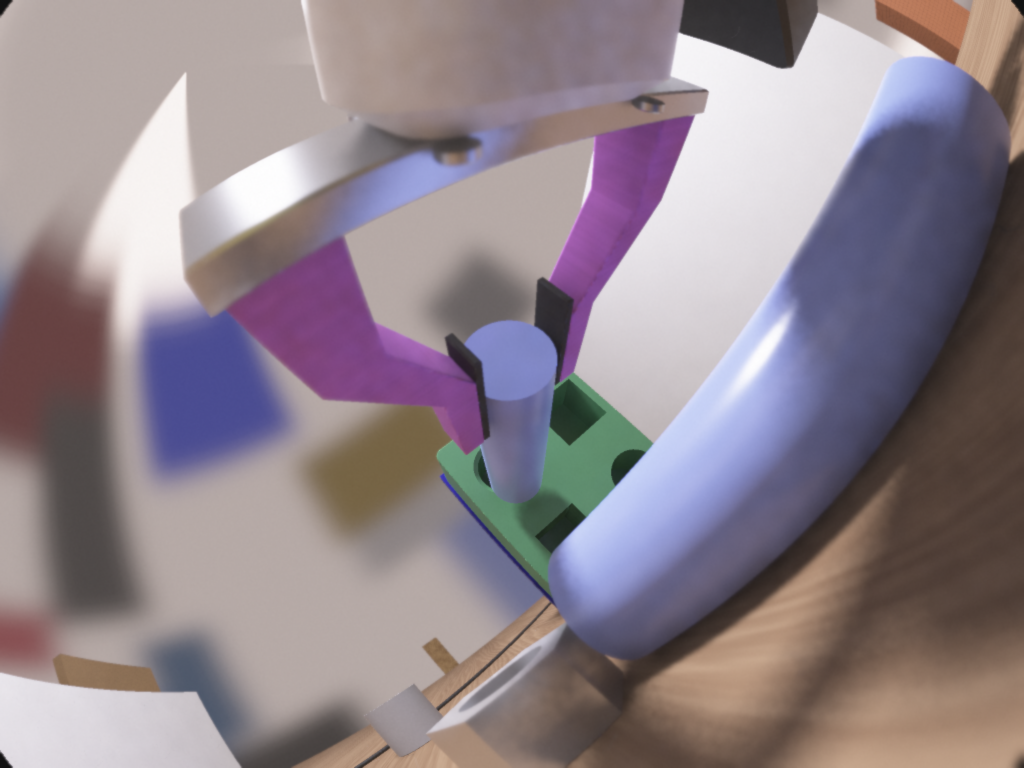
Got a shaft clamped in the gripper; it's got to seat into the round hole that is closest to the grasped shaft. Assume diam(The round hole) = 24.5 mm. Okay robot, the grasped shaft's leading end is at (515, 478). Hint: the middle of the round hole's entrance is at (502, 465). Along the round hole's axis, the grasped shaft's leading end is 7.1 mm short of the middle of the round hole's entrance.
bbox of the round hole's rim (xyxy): [477, 442, 527, 489]
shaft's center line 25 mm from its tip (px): (514, 459)
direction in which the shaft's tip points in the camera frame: [0.03, 0.52, 0.85]
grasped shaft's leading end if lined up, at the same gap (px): (502, 460)
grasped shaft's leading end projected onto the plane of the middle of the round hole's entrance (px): (515, 483)
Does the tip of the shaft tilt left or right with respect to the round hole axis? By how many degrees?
2° right
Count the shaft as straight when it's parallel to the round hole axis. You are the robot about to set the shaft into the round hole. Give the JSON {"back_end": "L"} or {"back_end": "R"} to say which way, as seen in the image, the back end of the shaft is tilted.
{"back_end": "L"}
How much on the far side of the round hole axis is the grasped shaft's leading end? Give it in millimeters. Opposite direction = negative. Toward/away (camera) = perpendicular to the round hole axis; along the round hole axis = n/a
-9.2
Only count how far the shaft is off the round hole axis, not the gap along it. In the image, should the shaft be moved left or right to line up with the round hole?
Left
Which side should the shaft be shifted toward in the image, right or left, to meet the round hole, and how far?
Left, 6.3 mm
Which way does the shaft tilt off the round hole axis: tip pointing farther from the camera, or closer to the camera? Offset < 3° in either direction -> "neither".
neither
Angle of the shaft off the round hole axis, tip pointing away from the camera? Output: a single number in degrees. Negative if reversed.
1
